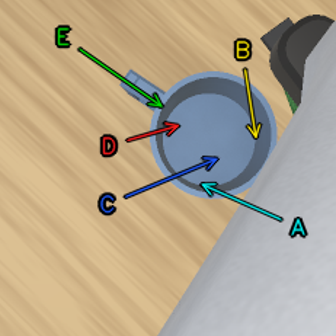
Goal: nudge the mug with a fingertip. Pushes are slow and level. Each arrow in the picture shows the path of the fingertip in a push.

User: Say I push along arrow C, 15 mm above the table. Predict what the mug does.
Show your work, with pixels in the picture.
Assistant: The push goes from (125, 196) to (216, 159).
In the picture, it goes mostly right.
The center of mass is at (202, 132).
The push's line passes below the center of mass.
Pushing right, below the center of mass, turns it counterclockwise.
Answer: It slides, and turns counterclockwise by about 20° (seen from above).
